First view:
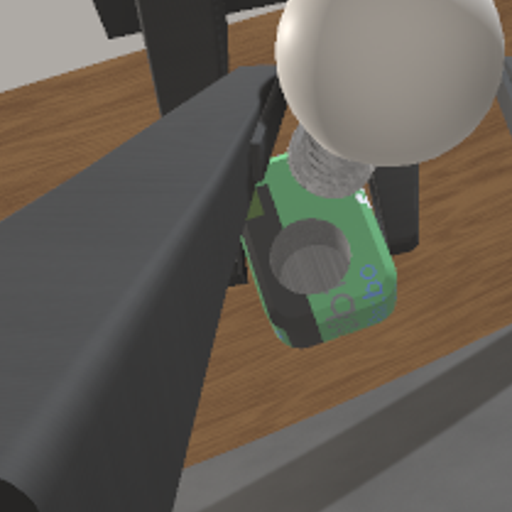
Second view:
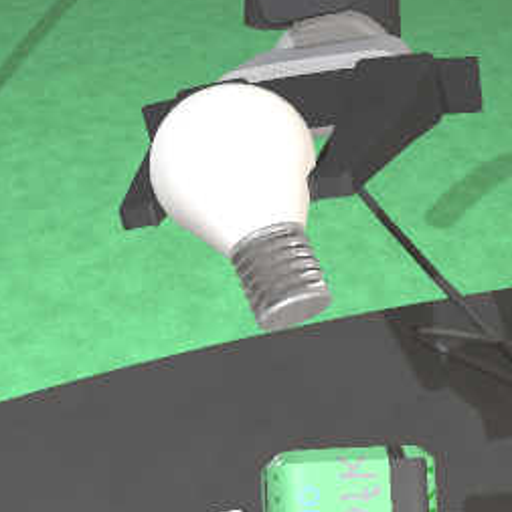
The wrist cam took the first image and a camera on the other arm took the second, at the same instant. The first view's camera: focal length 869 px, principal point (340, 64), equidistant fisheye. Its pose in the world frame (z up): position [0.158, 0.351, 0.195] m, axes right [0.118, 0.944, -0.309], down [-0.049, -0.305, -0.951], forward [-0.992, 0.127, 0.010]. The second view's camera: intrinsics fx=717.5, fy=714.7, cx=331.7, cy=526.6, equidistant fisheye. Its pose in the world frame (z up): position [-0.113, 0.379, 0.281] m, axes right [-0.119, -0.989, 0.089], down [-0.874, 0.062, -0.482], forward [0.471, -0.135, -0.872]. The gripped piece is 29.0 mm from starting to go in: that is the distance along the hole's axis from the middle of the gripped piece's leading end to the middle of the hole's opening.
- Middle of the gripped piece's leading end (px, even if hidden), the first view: (328, 161)
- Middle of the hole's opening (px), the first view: (310, 255)
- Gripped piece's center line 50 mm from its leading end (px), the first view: (415, 7)
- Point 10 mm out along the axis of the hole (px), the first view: (305, 239)
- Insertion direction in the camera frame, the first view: [0.06, 0.53, 0.84]
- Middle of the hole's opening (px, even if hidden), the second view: (342, 455)
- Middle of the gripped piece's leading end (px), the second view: (296, 313)
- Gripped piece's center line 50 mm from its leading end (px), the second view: (215, 122)
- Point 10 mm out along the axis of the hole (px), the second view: (339, 408)
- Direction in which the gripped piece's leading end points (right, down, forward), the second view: [0.37, 0.93, 0.01]
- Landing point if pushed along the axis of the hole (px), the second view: (304, 455)
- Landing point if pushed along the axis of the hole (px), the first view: (337, 218)
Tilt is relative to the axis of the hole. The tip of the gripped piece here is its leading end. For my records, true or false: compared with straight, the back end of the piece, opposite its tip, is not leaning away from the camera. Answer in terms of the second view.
False
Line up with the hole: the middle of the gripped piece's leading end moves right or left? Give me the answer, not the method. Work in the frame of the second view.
Right
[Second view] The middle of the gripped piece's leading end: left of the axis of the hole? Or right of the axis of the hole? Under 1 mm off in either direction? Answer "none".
Left
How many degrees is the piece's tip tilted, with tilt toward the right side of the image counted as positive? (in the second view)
19°
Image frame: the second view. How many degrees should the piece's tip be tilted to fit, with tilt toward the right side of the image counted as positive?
-19°
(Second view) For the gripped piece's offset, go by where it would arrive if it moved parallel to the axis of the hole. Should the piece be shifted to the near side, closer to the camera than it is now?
No
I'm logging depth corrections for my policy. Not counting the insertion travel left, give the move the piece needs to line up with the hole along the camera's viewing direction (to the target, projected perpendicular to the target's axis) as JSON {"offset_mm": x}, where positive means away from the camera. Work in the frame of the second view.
{"offset_mm": 7.5}
